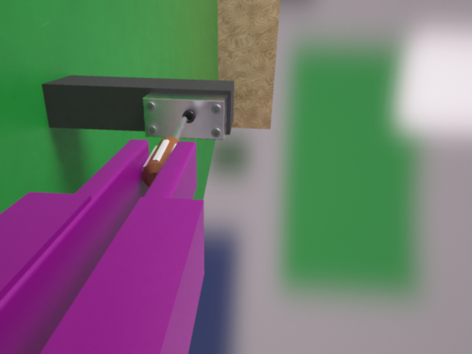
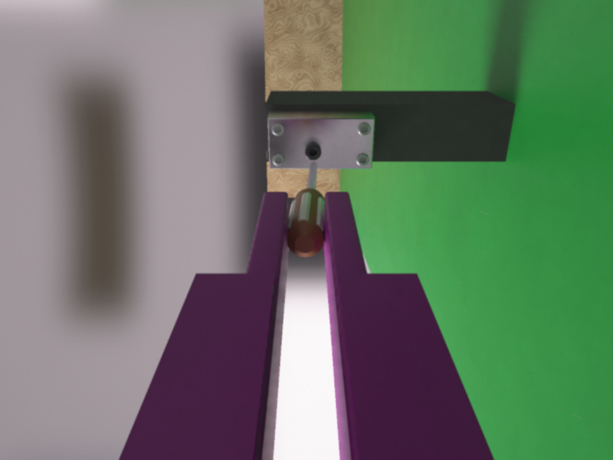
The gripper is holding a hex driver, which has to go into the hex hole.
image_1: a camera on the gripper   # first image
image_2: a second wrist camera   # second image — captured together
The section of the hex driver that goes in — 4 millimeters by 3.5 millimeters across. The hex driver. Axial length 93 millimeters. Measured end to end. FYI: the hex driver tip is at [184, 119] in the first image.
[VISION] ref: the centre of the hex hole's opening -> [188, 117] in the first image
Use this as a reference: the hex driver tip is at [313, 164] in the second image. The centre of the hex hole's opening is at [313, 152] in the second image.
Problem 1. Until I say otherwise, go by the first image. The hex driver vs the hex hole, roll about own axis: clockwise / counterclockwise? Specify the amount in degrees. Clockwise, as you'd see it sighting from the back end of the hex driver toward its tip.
Hard to tell from this view: probably between 4° clockwise and 28° counterclockwise. I'd look again from closer, or from another side.
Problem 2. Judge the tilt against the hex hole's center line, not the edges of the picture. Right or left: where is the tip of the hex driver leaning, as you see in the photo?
left
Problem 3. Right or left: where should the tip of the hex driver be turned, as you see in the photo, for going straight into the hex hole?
right
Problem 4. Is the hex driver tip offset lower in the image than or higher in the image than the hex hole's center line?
higher
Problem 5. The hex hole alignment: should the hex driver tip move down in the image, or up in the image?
down
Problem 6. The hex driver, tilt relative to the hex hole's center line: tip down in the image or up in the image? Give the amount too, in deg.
1° up
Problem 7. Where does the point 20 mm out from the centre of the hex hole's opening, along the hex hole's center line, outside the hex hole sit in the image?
[183, 124]
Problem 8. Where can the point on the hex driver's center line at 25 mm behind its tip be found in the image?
[178, 130]
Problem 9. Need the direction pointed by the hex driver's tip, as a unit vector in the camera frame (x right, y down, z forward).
[0.00, -0.41, 0.91]
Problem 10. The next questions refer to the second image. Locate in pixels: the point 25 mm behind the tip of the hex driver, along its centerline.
[312, 180]
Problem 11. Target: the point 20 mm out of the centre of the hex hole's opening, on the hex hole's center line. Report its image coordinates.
[313, 163]
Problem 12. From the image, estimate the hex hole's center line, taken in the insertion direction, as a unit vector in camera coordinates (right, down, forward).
[0.00, -0.42, 0.91]
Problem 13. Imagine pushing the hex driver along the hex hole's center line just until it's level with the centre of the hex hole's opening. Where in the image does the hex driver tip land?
[313, 156]
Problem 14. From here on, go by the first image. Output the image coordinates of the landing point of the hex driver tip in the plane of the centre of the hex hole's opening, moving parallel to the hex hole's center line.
[188, 114]
